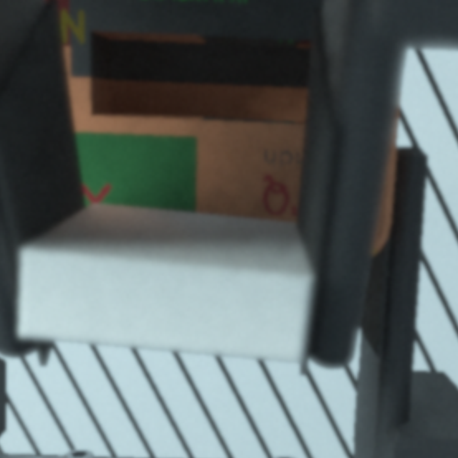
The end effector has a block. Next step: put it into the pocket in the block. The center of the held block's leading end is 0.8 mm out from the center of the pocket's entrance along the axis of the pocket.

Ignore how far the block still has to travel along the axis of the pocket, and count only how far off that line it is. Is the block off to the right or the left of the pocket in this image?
The left
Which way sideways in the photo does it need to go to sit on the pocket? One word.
right
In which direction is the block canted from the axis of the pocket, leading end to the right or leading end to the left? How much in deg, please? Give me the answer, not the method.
0.0°
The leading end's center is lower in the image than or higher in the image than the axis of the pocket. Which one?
lower
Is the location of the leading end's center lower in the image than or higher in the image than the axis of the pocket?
lower
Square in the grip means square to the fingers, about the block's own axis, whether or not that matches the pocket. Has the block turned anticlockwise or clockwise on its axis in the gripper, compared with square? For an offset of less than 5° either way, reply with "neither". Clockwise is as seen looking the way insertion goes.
neither
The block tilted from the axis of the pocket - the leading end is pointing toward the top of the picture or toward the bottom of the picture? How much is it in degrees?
0.0°
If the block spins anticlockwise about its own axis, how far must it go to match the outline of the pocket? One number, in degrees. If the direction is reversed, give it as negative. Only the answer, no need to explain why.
3.3
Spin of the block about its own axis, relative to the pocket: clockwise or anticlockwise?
clockwise
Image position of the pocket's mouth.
(202, 78)
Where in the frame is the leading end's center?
(192, 244)
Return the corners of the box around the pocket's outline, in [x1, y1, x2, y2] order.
[89, 30, 317, 124]
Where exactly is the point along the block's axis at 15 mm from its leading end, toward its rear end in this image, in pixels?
(179, 273)
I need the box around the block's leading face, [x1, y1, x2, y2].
[90, 202, 295, 284]
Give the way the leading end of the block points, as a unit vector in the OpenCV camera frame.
[-0.01, -0.22, 0.97]
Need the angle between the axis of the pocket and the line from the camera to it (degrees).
4.1
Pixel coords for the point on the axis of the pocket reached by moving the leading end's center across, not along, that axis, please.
(202, 78)
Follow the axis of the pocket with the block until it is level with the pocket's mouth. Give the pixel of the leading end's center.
(193, 242)
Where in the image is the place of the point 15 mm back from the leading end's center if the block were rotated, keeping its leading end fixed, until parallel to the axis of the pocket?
(179, 273)
